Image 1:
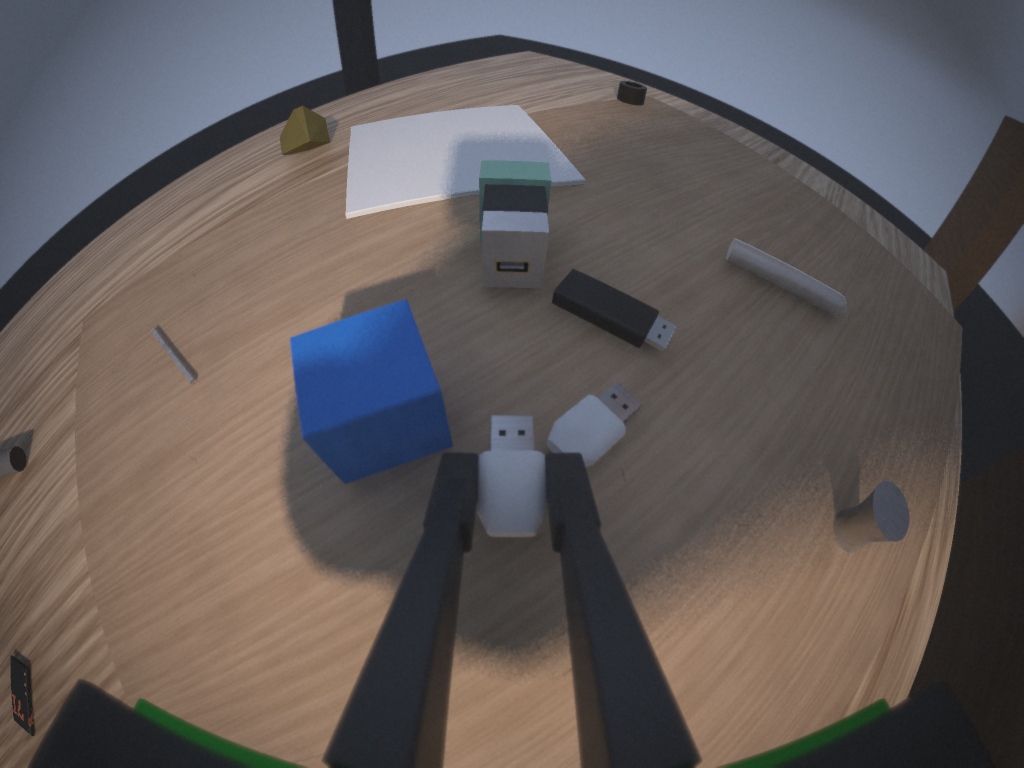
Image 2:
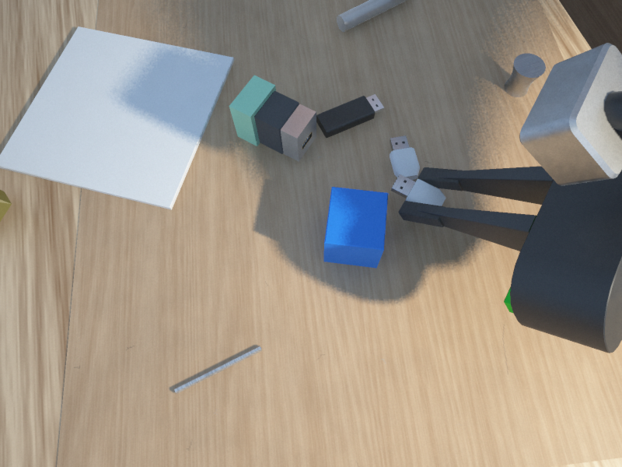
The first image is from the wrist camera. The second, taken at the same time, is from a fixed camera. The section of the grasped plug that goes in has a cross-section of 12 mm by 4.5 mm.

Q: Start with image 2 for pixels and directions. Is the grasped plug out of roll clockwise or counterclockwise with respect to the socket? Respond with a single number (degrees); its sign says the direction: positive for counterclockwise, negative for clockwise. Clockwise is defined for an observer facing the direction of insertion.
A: 2
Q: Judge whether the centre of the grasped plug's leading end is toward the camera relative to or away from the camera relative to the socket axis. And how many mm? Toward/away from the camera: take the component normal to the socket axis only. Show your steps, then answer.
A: Image 2: tip at [395, 182], socket at [307, 140]
Image 1: tip at [511, 418], socket at [512, 266]
Let g be the gap along the axis, d the offset away from image 2's camera, and s the offset downward in image 2
s ≈ -1.6 mm
In image 2 it looks 65.0 mm out along the axis: 0.95 g + 0.3 d = 65.0
In image 1 it looks -0.1 mm across the axis (right is positive): 0.46 d - 0.89 s = -0.1
Solving: g = 69.5 mm, d = -3.3 mm
=> Toward, 3.3 mm
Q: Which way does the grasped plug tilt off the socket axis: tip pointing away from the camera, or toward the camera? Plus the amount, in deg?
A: Toward, 1°
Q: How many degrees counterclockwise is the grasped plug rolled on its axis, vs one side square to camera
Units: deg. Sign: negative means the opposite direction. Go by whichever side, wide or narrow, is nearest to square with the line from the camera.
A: -27
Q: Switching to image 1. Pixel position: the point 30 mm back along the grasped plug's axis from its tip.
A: [512, 520]
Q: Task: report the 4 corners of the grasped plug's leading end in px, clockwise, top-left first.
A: [490, 414], [532, 414], [532, 421], [491, 421]
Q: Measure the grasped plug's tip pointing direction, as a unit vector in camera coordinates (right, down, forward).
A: [0.00, -0.85, 0.53]
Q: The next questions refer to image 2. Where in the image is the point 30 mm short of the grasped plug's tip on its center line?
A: [436, 202]
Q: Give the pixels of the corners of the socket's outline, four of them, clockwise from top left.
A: [311, 132], [311, 136], [302, 149], [302, 145]
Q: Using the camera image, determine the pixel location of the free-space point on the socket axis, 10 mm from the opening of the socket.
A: [319, 146]
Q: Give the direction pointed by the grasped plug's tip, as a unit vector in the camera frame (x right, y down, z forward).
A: [-0.86, -0.47, 0.20]
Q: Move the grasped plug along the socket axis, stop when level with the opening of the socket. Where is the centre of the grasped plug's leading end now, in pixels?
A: [306, 138]
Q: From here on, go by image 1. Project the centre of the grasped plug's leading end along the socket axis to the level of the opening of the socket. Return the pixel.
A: [511, 259]
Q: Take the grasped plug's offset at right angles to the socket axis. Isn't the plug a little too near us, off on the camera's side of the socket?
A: Yes
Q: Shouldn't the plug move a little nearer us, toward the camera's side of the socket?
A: No
